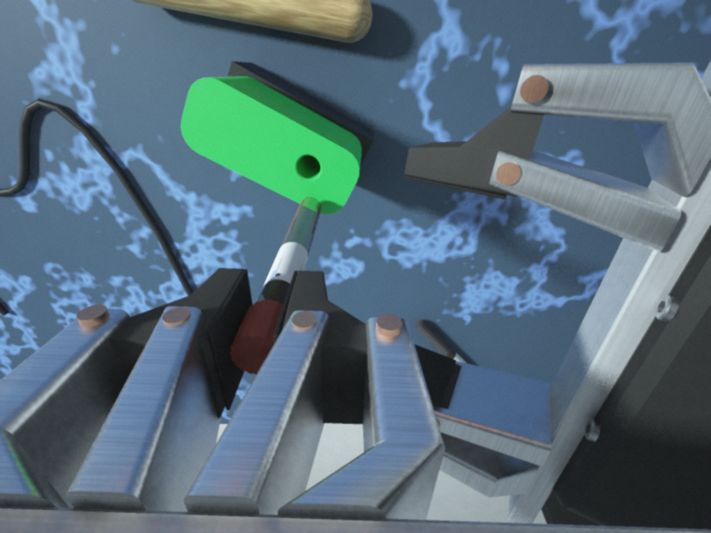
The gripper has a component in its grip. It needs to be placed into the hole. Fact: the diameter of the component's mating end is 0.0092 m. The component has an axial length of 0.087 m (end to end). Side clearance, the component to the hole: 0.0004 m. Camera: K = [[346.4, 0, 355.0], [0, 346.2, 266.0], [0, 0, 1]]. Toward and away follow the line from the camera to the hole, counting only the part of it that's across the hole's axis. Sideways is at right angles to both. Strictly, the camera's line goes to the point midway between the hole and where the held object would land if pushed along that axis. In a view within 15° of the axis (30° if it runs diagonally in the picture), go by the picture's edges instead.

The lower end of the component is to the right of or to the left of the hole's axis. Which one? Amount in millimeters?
right, 8.2 mm
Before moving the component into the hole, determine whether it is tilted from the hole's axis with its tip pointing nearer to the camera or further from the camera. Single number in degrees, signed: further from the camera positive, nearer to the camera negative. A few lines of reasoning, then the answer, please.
Tip at (310, 206)
50 mm back along its center line: (289, 265)
If it were straight, that would be at (285, 262)
The difference has a component of 1.0 px further from the camera
At about 2.83 px/mm, that's 1.0 / 2.83 = 0.4 mm
Its rear end leans asin(0.4 / 50) = 0° that way
=> 0
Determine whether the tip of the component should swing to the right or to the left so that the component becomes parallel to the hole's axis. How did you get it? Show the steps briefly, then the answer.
Tip at (310, 206)
50 mm back along its center line: (289, 265)
If it were straight, that would be at (285, 262)
The difference has a component of 4.8 px to the right
At about 3.36 px/mm, that's 4.8 / 3.36 = 1.4 mm
Its rear end leans asin(1.4 / 50) = 2° that way, so its tip points to the left
=> right
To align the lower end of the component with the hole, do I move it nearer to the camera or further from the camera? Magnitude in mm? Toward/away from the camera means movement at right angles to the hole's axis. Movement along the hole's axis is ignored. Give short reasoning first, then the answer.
Tip at (310, 206), hole at (308, 167)
Gap along the axis ≈ 3.9 mm
Pushed straight in, it lands at (312, 203)
Its miss has a component of 29.4 px further from the camera
Scale that way ≈ 2.25 px/mm
Offset = 29.4 / 2.25 = 13.1 mm
=> nearer, 13.1 mm
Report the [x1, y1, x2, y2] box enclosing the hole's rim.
[296, 155, 320, 179]
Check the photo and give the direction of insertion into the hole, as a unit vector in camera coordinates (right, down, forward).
[0.04, -0.49, 0.87]
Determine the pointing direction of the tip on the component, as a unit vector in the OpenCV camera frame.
[0.02, -0.51, 0.86]
